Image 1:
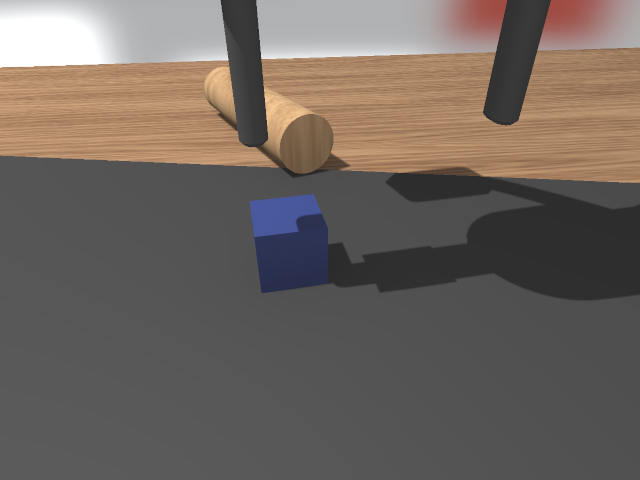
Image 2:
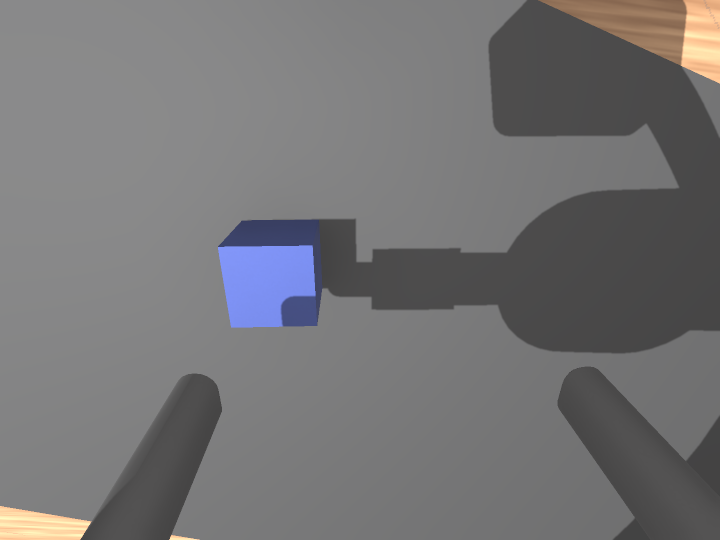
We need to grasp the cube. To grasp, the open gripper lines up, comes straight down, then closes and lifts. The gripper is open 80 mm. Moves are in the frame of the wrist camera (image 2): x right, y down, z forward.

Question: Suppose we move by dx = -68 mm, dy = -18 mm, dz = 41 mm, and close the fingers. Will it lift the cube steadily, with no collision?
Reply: No
